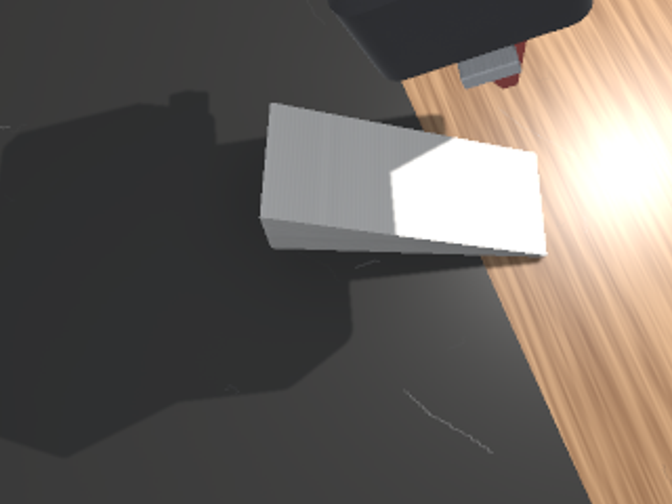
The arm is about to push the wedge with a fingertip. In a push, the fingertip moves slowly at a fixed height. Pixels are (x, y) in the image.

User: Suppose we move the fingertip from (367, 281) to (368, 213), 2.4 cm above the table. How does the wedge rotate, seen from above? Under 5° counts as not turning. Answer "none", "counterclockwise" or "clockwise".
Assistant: none
